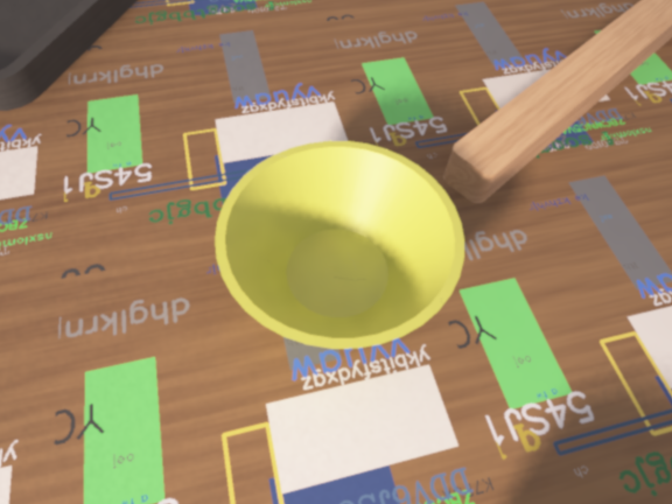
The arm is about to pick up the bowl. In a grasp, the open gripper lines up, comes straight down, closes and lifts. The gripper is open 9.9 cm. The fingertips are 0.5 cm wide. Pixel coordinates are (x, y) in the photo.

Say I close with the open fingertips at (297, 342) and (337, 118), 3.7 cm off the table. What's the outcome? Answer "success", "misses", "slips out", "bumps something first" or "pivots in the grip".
misses
